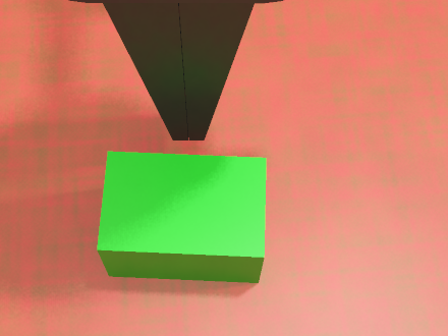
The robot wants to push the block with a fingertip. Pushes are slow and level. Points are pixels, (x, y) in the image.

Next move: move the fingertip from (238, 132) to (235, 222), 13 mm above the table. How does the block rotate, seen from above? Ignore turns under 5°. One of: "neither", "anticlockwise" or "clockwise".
clockwise
